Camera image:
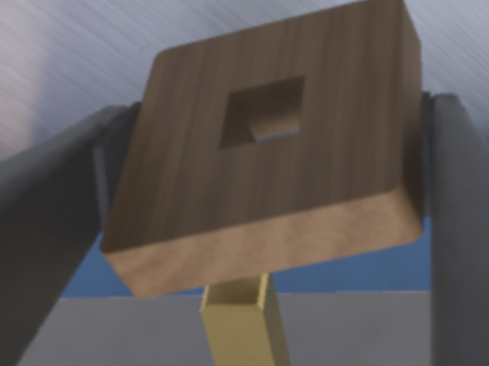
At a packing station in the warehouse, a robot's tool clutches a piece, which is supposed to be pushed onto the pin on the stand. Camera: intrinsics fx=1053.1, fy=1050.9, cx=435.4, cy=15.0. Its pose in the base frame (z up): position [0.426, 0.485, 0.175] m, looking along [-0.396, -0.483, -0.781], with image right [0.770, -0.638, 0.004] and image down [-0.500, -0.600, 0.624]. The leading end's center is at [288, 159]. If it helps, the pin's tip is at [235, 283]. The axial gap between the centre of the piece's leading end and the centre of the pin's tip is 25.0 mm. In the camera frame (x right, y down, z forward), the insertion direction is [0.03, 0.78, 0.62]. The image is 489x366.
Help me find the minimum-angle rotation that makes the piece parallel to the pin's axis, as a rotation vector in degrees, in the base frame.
[0, 0, -15]

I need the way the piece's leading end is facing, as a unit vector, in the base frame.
[-0.39, -0.92, 0.00]

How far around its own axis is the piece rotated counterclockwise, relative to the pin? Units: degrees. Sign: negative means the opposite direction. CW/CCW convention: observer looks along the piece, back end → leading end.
1

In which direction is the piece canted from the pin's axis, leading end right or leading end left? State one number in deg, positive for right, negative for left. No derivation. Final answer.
14

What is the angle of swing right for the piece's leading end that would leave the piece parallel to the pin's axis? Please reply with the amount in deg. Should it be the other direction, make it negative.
-14

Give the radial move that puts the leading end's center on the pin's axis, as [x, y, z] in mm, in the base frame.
[-8.5, 6.6, 1.1]

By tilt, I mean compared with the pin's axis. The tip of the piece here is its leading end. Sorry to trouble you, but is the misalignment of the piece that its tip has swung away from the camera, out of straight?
No

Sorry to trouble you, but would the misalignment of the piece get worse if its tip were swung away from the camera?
No

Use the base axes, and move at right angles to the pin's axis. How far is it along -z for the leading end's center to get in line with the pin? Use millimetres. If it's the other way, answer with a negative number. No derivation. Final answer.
-1.1
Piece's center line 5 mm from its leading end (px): [274, 133]
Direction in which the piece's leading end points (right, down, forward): [0.28, 0.75, 0.60]
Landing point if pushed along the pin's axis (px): [308, 275]
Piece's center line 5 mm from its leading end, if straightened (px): [284, 132]
